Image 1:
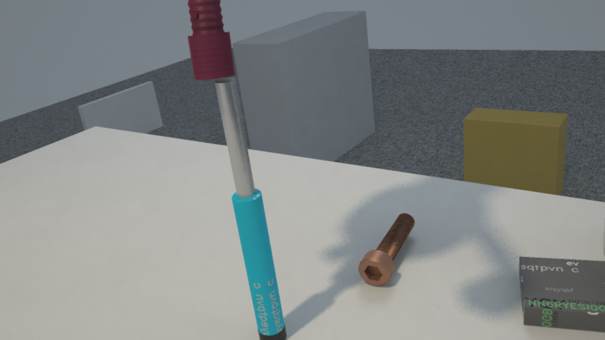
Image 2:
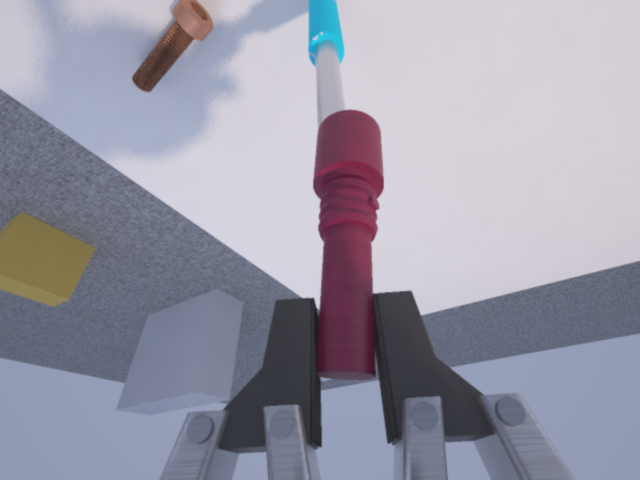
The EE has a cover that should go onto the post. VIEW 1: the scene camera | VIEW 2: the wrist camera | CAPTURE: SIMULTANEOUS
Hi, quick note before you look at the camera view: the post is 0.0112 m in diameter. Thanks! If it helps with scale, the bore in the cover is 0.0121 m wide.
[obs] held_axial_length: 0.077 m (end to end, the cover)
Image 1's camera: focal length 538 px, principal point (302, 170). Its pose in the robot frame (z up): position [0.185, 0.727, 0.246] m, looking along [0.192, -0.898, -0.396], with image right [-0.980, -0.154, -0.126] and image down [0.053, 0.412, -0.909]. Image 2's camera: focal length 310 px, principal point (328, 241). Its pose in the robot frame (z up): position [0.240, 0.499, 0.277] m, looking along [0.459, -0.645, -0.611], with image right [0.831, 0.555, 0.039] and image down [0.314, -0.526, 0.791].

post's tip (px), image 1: (224, 80)
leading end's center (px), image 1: (214, 77)
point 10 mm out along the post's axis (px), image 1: (221, 62)
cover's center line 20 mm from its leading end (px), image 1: (209, 39)
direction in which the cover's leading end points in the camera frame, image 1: [0.10, 0.96, 0.26]
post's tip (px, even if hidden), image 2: (333, 134)
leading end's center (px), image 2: (348, 136)
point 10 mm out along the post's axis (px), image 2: (334, 151)
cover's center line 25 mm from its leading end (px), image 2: (348, 192)
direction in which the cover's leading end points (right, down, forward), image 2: [0.04, -0.86, 0.51]
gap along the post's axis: 3.0 mm
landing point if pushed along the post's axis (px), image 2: (348, 131)
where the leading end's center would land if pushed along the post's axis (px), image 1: (215, 82)
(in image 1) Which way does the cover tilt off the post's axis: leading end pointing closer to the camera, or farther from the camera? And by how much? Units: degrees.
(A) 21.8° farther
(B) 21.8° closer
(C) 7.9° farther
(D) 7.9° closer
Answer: D
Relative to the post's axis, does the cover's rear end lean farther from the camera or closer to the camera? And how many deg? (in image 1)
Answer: 7.9° farther
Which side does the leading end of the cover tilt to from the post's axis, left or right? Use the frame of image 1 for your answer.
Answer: left
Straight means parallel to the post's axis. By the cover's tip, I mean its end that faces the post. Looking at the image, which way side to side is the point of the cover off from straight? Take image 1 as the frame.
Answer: Left
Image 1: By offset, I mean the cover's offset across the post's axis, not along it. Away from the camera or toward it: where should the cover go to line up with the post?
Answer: Away from it
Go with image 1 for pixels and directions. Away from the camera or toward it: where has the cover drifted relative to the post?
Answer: Toward it
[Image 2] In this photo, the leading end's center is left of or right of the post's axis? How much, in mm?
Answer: 5.4 mm right
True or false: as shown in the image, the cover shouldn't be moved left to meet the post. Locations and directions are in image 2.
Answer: False
